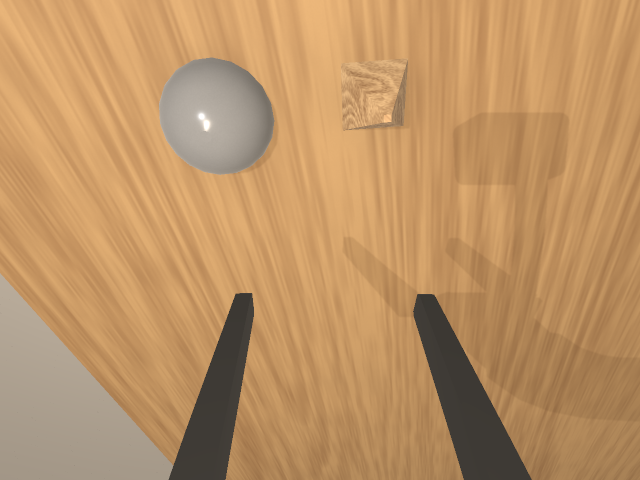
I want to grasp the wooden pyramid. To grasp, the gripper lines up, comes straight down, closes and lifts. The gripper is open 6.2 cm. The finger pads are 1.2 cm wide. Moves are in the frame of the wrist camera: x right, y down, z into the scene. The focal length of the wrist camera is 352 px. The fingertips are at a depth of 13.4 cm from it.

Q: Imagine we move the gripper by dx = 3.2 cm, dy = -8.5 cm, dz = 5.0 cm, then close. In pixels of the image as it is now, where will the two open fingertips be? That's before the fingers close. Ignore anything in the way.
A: (332, 122) and (450, 124)

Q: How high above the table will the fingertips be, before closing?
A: 2.6 cm

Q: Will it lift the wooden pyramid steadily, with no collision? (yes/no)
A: yes

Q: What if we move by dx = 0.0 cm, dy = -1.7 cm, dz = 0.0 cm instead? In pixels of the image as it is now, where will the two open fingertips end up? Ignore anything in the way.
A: (253, 257) and (415, 258)

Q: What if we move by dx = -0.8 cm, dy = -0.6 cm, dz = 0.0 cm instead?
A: (233, 285) and (395, 286)
